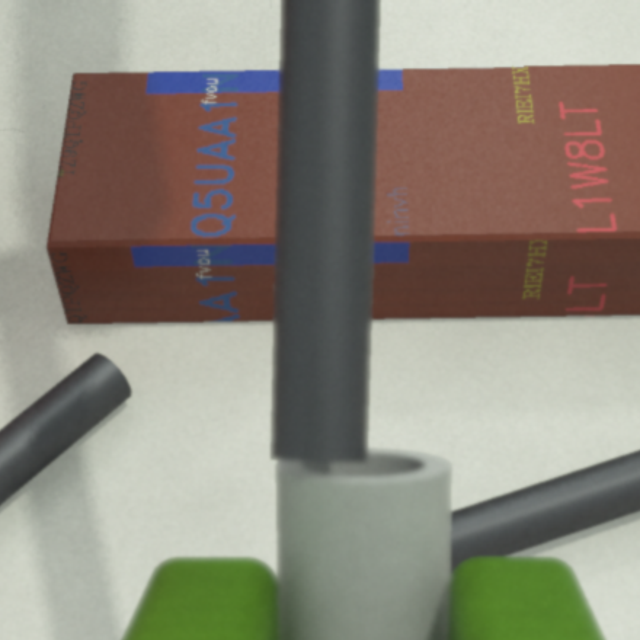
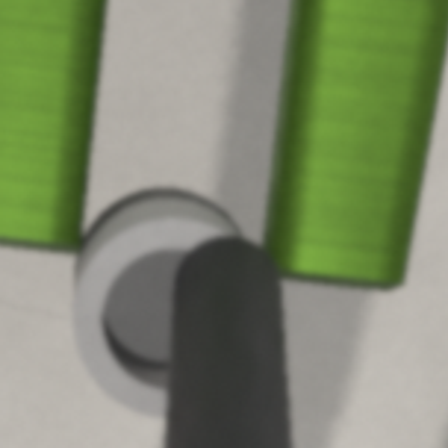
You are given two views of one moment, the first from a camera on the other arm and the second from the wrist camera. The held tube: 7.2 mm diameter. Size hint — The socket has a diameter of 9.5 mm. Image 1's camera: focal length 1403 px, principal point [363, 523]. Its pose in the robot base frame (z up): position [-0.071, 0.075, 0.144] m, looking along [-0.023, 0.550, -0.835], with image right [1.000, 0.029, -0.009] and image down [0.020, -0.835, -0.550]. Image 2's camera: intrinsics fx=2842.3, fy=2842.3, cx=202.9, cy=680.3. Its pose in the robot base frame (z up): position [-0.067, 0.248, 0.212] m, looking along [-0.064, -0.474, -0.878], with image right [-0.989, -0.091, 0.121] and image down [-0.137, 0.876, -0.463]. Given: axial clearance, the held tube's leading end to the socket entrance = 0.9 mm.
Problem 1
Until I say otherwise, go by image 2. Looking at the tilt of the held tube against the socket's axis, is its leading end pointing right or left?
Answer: Right

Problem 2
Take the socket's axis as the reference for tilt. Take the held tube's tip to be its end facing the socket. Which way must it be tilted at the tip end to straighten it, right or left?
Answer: left

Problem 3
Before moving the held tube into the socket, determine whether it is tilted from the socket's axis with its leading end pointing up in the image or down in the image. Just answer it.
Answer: Up

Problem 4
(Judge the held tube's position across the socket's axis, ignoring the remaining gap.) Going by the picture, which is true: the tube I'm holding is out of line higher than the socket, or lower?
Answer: higher
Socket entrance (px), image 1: [363, 464]
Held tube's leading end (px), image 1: [319, 460]
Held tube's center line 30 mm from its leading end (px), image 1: [329, 45]
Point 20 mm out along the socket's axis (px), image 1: [363, 194]
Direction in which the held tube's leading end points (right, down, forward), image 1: [-0.03, 1.00, 0.09]
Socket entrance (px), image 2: [172, 319]
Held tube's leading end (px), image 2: [227, 288]
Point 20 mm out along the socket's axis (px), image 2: [183, 365]
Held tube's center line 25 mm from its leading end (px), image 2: [228, 406]
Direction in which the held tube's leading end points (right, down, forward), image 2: [0.01, -0.40, 0.92]
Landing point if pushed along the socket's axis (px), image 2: [227, 286]
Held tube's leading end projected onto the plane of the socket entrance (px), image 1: [319, 471]
